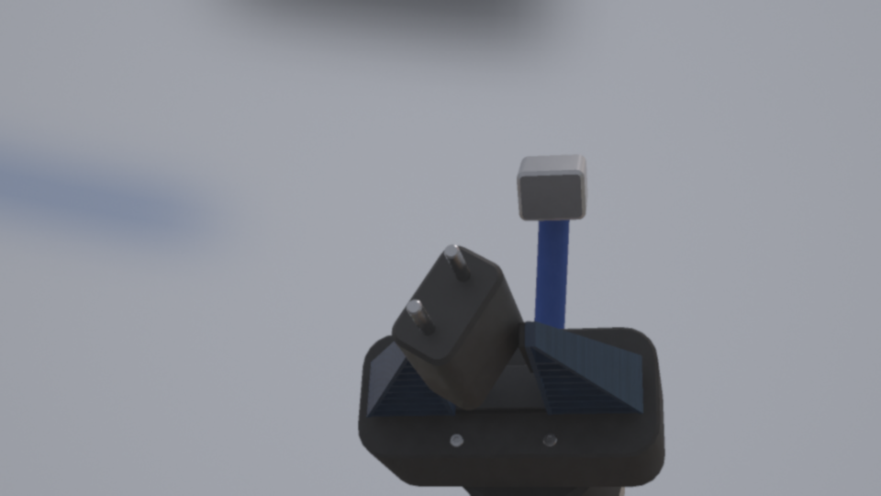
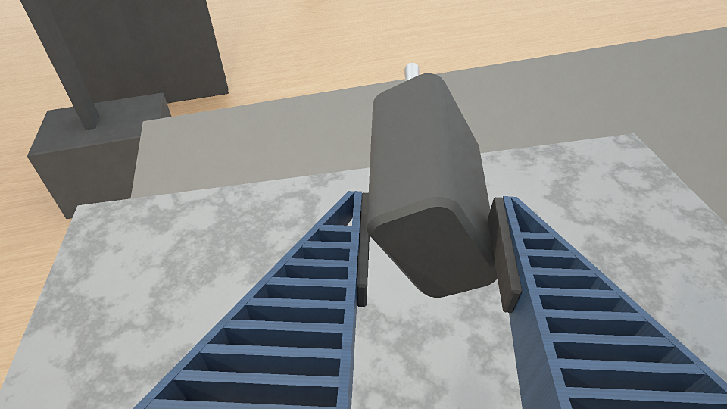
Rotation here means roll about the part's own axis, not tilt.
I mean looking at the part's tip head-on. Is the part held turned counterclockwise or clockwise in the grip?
clockwise
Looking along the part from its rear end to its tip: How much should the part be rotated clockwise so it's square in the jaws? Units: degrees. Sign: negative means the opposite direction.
31
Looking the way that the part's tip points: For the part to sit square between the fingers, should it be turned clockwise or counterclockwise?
clockwise
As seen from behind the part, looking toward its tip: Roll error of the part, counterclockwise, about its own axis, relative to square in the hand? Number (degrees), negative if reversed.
31
